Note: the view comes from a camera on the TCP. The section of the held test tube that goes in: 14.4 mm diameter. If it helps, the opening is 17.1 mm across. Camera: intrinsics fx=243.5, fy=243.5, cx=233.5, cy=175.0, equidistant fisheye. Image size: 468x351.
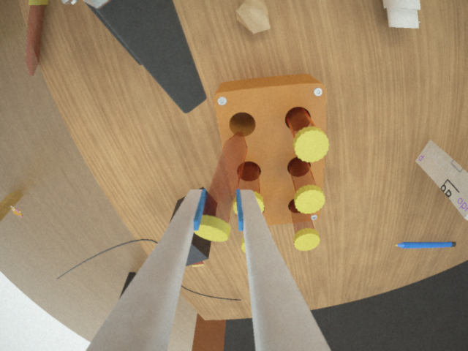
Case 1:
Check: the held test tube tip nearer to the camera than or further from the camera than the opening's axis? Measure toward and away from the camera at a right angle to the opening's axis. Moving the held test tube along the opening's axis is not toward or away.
Further

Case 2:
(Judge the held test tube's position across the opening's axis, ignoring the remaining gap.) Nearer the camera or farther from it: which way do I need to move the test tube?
Nearer the camera.

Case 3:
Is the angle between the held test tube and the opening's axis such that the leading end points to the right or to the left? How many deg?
Right, 9 degrees

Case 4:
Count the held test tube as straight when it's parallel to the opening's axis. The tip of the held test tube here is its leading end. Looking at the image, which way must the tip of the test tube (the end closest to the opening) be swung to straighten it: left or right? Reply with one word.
left

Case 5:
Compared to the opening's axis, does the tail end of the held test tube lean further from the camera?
Yes

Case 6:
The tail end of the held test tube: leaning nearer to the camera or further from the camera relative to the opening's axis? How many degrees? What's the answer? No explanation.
Further, 20 degrees

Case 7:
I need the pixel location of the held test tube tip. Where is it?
[240, 133]

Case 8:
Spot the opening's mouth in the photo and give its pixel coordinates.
[242, 124]

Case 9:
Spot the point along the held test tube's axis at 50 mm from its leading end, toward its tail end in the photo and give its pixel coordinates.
[220, 198]

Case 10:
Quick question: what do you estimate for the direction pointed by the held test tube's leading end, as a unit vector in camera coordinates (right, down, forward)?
[0.22, -0.78, 0.59]

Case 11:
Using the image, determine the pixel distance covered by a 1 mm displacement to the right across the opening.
1.6

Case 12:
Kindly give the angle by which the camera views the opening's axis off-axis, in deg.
22 degrees

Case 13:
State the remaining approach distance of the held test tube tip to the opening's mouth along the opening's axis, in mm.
2.4 mm

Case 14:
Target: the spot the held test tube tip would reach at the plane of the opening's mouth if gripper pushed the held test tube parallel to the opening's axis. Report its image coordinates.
[240, 131]

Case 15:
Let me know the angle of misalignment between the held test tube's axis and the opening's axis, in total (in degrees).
22 degrees
